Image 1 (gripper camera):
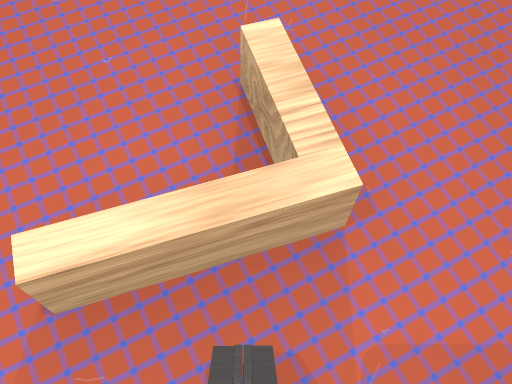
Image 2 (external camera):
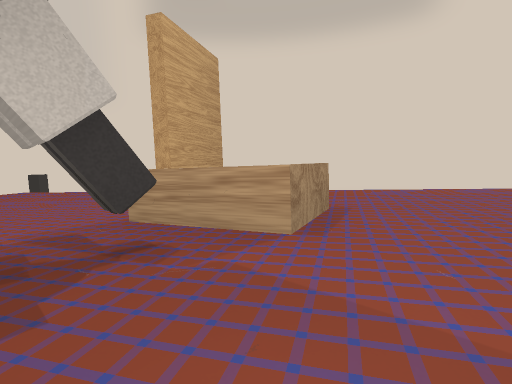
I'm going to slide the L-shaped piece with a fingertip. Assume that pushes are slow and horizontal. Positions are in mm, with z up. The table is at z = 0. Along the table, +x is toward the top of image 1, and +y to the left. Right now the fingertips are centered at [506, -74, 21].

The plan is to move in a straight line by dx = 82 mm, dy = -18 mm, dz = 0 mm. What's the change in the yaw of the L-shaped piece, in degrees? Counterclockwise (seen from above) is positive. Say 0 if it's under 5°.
18
